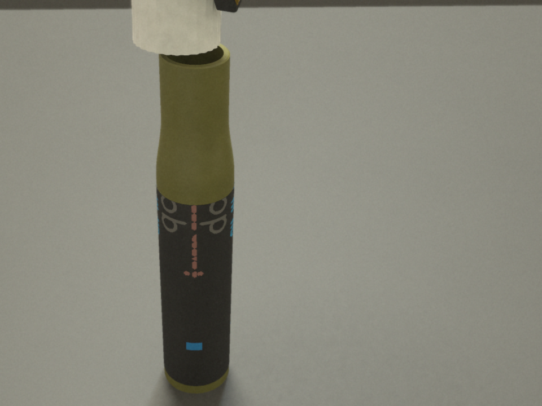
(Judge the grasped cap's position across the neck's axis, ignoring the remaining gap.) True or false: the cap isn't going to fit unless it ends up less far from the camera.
True

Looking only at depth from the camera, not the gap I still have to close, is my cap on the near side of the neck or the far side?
It's on the far side.

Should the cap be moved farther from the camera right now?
No

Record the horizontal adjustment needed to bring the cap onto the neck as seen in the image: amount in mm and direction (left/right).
4.8 mm right

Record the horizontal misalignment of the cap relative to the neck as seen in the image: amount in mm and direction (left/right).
4.8 mm left

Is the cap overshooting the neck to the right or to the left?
left

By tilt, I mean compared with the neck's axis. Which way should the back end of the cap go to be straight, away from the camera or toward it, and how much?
Toward the camera, 5 degrees.

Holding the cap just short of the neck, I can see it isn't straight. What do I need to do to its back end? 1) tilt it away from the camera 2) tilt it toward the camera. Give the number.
2

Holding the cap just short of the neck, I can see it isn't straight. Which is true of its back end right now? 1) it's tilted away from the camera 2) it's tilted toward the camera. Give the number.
1
